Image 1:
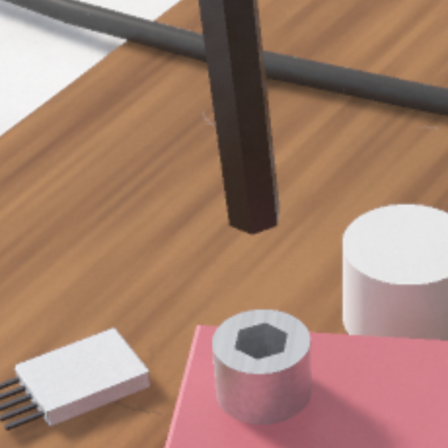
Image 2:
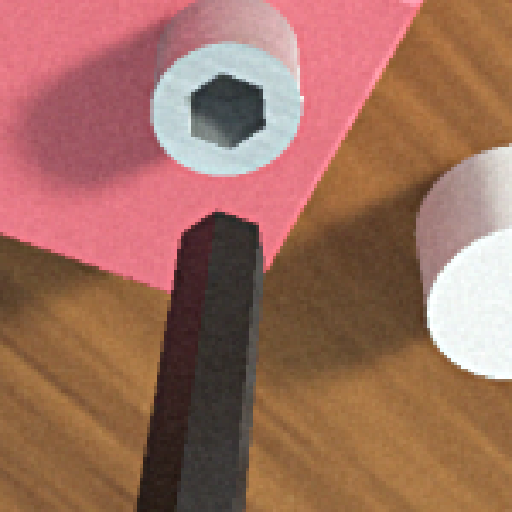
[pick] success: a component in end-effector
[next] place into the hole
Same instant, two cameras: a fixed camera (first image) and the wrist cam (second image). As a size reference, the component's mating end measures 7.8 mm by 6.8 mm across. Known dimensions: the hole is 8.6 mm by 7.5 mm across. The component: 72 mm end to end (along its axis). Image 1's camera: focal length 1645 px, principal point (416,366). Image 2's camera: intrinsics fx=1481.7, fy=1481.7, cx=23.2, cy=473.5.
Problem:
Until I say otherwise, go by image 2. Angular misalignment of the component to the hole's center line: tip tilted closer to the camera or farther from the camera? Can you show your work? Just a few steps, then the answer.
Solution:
Tip at (223,245)
30 mm back along its center line: (196,462)
If it were straight, that would be at (220,483)
The difference has a component of 20.1 px closer to the camera
At about 10.0 px/mm, that's 20.1 / 10.0 = 2.0 mm
Its back end leans asin(2.0 / 30) = 4° that way, so its tip points farther from the camera
So: Farther

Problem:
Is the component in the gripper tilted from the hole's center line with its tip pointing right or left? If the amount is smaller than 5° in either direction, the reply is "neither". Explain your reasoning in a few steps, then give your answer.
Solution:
Tip at (223,245)
30 mm back along its center line: (196,462)
If it were straight, that would be at (220,483)
The difference has a component of 23.8 px left
At about 13.9 px/mm, that's 23.8 / 13.9 = 1.7 mm
Its back end leans asin(1.7 / 30) = 3° that way, so its tip points right
So: neither

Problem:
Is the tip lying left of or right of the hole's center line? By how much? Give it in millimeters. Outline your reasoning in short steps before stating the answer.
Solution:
Tip at (223,245), hole at (226,111)
Gap along the axis ≈ 22.8 mm
Pushed straight in, it lands at (224,111)
Its miss has a component of 1.1 px left
Scale that way ≈ 10.26 px/mm
Offset = 1.1 / 10.26 = 0.1 mm
So: Left, 0.1 mm

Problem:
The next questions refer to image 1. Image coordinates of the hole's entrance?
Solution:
(261,340)

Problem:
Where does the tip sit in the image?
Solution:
(254,219)

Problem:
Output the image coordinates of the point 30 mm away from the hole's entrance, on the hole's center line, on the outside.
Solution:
(252,176)

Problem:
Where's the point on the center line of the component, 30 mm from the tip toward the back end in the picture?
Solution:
(233,41)

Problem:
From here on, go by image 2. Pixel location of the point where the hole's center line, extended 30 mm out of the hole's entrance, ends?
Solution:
(224,295)

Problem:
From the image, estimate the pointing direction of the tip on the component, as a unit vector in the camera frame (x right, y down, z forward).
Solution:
[0.17, -0.64, 0.75]

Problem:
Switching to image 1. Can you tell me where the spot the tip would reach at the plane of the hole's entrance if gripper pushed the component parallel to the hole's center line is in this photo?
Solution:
(261,341)
